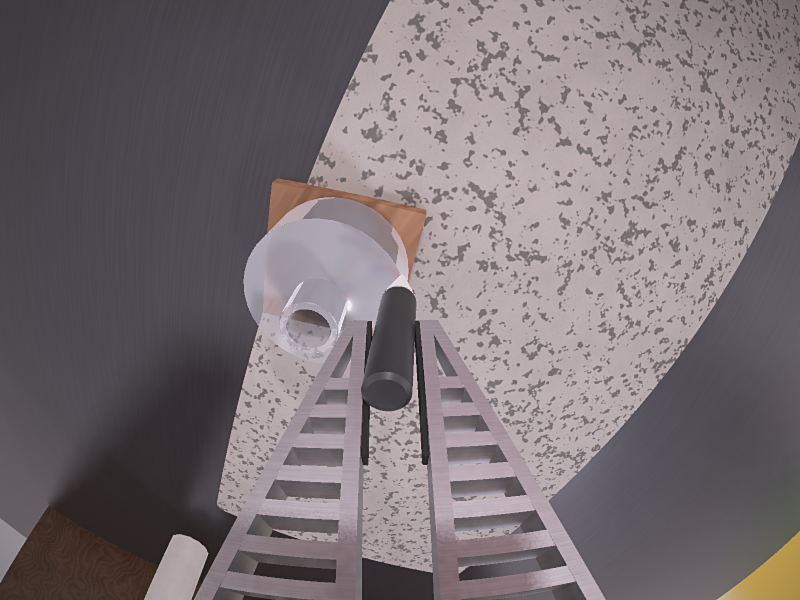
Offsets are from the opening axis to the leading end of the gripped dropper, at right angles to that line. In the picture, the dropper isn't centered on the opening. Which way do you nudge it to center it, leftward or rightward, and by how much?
Leftward, 25.6 mm
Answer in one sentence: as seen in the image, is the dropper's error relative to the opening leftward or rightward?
Its error is rightward.
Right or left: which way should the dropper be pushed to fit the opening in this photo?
It should be pushed to the left.
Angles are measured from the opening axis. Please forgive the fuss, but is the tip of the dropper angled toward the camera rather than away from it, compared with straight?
No
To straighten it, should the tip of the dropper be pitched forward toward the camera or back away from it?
The tip should be pitched forward toward the camera.
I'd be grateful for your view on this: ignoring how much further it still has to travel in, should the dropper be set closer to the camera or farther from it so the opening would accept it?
farther
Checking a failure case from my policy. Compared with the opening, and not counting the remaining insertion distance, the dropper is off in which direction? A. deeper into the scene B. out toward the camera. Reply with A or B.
B
